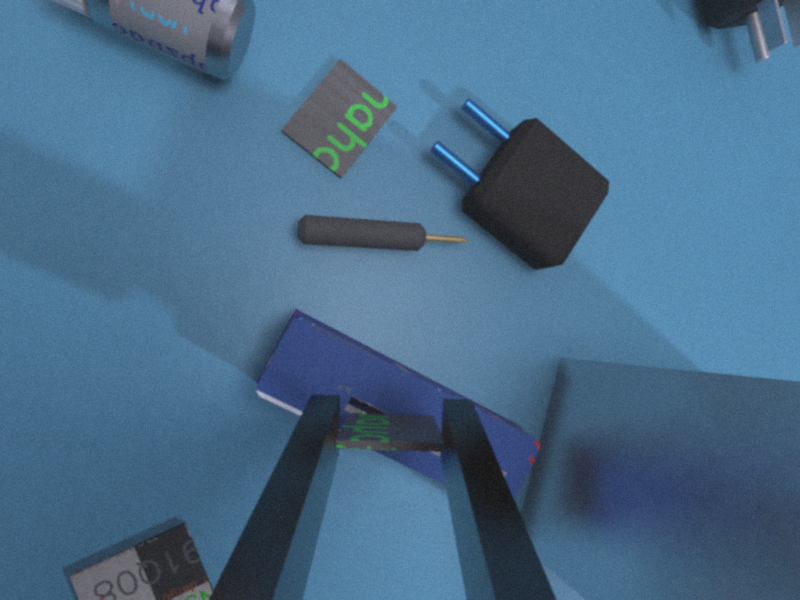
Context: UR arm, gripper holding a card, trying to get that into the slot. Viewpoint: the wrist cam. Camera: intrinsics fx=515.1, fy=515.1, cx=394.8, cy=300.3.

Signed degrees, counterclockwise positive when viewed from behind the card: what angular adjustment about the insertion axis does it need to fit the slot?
-26.4

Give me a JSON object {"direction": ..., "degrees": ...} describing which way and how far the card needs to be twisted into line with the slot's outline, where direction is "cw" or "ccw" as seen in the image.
{"direction": "cw", "degrees": 26.4}

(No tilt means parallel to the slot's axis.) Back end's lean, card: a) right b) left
b

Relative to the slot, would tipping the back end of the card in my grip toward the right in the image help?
Yes

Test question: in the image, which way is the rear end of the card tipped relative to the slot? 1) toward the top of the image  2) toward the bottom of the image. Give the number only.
1

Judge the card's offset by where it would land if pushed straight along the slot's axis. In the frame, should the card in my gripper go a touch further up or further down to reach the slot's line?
down

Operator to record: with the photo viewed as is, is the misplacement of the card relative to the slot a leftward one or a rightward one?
Rightward
